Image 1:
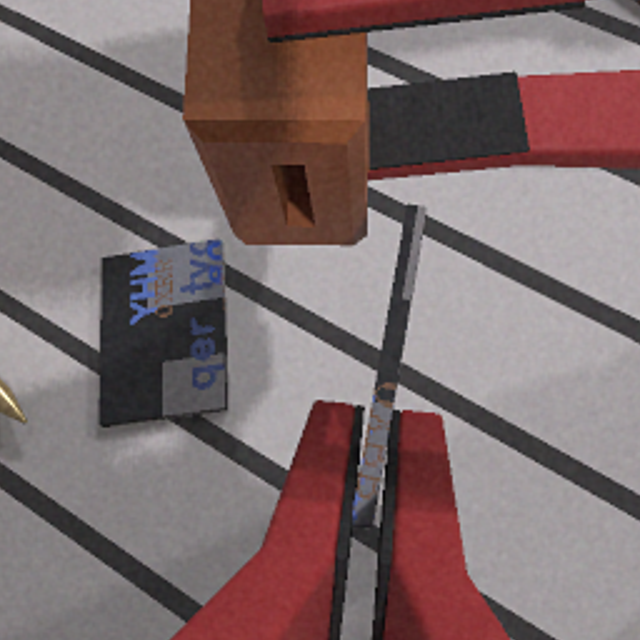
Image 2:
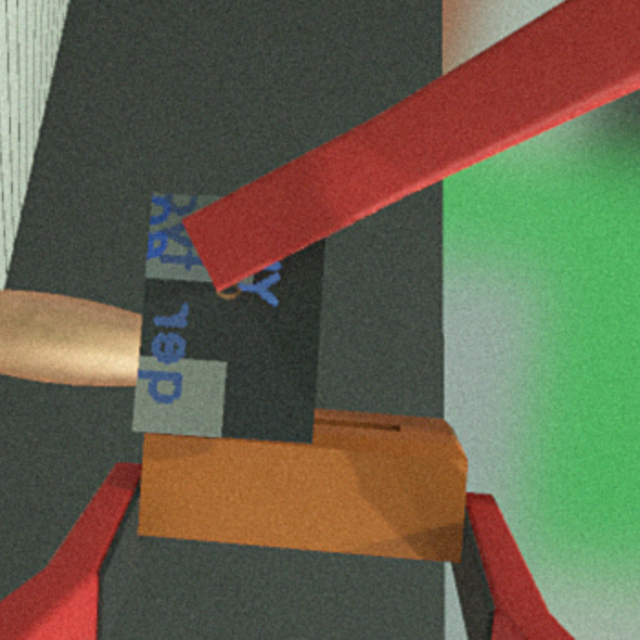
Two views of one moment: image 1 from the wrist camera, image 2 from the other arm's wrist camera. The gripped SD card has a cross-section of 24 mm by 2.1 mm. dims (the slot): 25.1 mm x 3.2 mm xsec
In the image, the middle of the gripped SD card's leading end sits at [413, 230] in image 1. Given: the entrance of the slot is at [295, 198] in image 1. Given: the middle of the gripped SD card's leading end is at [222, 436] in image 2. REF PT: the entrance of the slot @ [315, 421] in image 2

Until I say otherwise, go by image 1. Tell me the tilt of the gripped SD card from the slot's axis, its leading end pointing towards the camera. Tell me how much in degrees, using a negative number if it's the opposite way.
+1

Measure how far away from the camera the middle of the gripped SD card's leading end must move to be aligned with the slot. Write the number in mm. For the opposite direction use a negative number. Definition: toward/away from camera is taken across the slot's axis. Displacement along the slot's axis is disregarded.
-12

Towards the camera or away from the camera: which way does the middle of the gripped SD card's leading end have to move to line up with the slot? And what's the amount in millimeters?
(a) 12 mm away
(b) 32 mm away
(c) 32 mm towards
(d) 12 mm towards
d

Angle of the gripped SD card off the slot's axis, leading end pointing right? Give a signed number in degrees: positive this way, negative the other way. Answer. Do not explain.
+10

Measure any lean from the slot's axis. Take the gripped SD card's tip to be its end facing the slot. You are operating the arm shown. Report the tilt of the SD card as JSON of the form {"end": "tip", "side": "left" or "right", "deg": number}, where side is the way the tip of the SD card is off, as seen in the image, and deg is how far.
{"end": "tip", "side": "right", "deg": 10}

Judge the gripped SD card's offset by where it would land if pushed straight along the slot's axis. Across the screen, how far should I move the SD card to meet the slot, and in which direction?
13 mm to the left

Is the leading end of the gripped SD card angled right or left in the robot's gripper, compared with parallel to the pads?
right
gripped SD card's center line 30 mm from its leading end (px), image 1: [365, 508]
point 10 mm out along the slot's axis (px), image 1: [292, 294]
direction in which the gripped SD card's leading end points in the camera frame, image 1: [0.19, -0.92, 0.35]
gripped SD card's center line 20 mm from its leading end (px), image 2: [234, 286]
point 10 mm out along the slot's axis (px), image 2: [319, 353]
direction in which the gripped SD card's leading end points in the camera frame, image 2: [-0.07, 0.99, -0.13]
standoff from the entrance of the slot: 0 mm
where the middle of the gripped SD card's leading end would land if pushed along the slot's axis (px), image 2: [222, 439]
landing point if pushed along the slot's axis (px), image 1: [413, 227]

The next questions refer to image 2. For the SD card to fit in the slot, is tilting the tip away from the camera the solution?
Yes

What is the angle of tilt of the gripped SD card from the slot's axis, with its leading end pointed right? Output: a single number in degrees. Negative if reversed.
0
